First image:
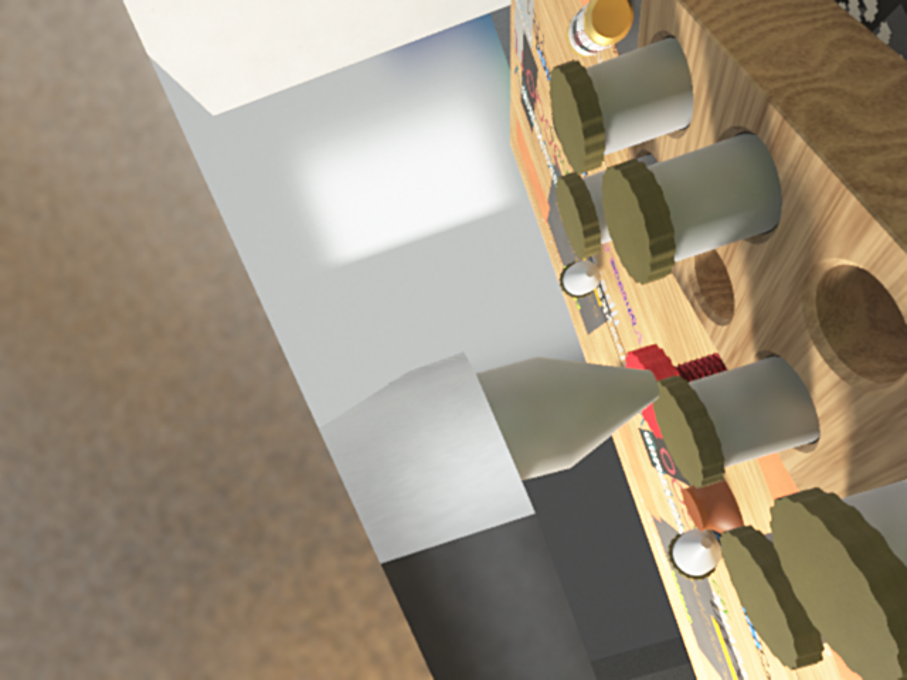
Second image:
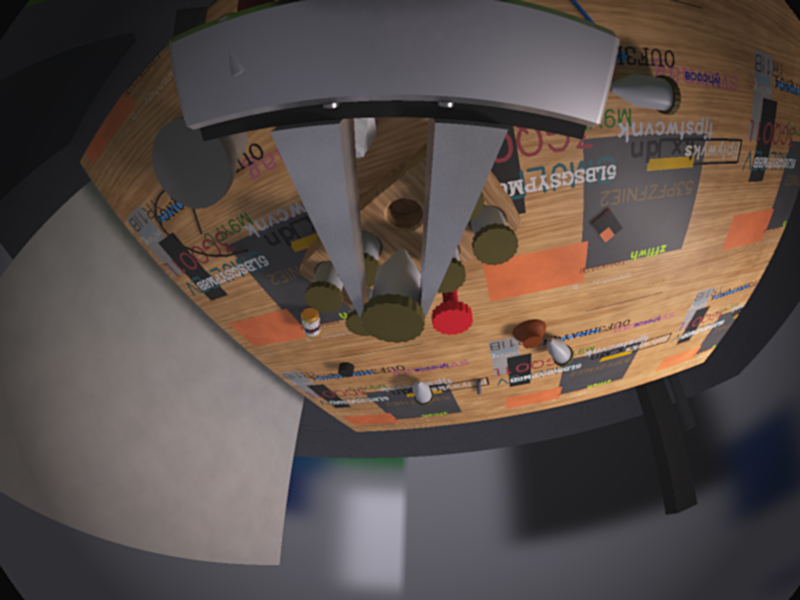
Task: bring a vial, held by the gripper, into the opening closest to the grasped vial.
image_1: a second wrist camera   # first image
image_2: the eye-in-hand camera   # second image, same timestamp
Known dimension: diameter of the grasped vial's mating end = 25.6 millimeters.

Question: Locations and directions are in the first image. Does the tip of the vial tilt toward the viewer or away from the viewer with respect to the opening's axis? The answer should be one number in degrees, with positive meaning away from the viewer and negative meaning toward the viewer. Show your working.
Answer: If it were straight, the vial would be seen about 76° from end-on
It's seen about 74° from end-on
Its tail end leans 76 - 74 = 2° toward the viewer, so its tip points away from the viewer
Answer: 2

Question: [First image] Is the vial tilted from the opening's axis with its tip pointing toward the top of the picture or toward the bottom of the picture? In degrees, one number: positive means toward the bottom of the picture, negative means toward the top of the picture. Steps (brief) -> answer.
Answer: Tip at [653, 384]
30 mm back along its center line: [522, 419]
If it were straight, that would be at [524, 424]
The difference has a component of 5.6 px toward the top of the picture
At about 4.5 px/mm, that's 5.6 / 4.5 = 1.2 mm
Its tail end leans asin(1.2 / 30) = 2° that way, so its tip points toward the bottom of the picture
Answer: 2

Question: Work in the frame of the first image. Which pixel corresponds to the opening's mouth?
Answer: [849, 326]

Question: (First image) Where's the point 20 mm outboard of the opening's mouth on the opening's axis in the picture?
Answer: [757, 355]

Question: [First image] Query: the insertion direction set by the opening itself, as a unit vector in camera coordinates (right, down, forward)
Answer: [0.95, -0.31, -0.07]

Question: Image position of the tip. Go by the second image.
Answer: [401, 252]

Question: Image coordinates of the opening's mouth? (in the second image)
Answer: [404, 215]

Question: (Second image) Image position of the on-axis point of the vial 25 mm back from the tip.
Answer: [398, 280]

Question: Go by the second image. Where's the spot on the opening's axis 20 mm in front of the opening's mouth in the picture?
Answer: [403, 230]

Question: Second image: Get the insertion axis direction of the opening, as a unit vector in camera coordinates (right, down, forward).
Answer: [0.02, -0.75, 0.66]

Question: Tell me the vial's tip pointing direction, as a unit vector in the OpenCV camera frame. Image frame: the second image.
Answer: [0.07, -0.74, 0.67]

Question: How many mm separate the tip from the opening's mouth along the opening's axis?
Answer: 42.9 mm

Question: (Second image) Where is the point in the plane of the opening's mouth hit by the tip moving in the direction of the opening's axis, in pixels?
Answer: [404, 216]

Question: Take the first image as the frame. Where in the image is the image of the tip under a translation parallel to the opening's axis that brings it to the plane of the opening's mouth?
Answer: [846, 323]

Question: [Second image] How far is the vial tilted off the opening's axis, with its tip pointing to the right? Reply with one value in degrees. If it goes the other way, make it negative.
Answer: 3
